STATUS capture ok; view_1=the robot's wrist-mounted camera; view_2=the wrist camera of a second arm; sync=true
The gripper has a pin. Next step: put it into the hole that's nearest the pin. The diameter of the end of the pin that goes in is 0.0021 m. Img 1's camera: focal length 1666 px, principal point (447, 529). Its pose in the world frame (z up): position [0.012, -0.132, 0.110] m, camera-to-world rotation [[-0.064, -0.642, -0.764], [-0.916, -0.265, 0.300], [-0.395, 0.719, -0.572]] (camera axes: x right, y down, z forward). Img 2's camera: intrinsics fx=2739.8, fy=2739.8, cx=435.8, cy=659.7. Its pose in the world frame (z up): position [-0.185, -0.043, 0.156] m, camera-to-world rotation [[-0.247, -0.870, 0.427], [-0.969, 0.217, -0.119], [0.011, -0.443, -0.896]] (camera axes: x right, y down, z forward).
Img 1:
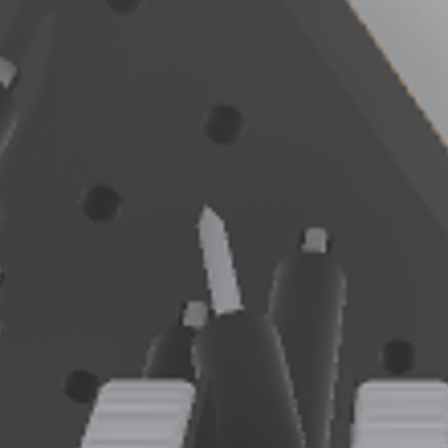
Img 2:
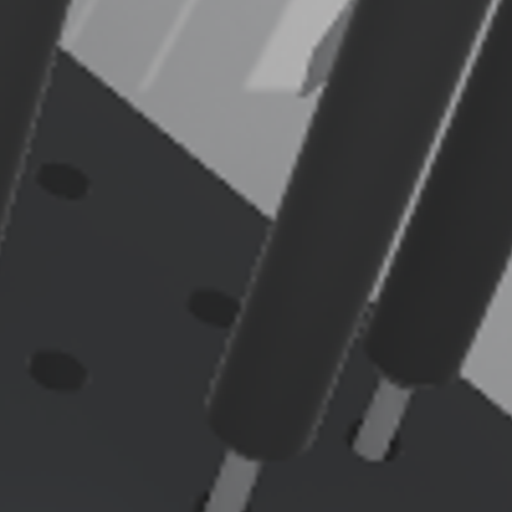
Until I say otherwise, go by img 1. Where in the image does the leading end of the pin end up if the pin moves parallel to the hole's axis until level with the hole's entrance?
(228, 129)
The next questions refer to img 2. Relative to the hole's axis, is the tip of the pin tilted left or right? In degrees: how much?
Unclear from this view: probably between 26° left and 4° right. A closer look or another angle would help.
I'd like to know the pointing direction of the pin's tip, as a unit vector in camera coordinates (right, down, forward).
[-0.54, 0.60, 0.59]
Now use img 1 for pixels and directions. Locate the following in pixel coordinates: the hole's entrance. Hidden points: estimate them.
(223, 124)
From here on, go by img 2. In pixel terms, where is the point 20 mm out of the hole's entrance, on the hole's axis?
(304, 59)
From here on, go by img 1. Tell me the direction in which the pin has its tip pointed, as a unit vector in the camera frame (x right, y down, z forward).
[-0.21, -0.65, 0.73]
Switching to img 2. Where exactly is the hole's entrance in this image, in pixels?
(214, 307)
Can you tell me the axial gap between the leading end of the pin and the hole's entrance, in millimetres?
17.5 mm
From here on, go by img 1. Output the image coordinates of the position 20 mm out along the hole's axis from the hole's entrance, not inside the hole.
(198, 215)
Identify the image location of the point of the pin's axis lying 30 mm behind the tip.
(250, 415)
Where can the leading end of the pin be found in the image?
(207, 207)
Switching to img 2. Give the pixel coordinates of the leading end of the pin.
(301, 96)
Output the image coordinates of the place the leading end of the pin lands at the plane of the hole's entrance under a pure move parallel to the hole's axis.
(221, 312)
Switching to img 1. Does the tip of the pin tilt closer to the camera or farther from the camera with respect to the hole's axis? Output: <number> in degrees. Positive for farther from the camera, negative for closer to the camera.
-1
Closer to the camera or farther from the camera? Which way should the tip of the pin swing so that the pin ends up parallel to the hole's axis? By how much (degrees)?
farther, 1°
